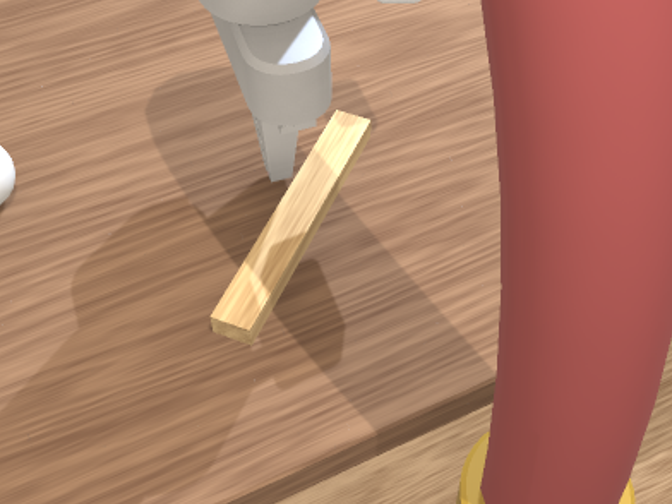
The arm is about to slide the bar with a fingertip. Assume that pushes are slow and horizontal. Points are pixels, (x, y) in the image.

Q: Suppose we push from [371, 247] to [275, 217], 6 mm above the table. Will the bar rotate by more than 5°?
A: Yes.
